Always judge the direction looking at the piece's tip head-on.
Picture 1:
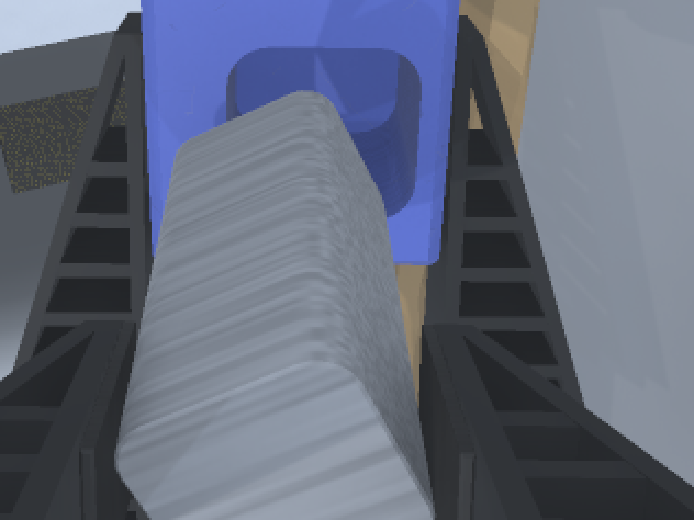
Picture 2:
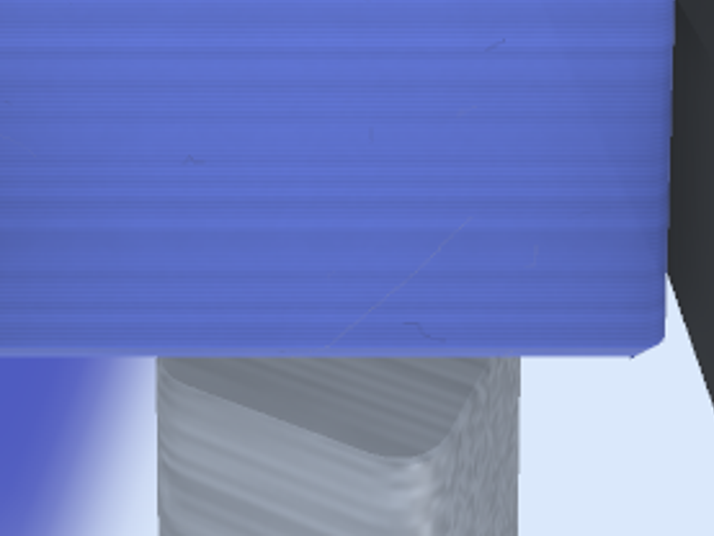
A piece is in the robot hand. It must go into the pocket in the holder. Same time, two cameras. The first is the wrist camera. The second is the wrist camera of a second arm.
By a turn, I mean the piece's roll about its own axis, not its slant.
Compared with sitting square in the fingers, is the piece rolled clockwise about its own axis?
yes

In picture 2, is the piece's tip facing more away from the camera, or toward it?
toward
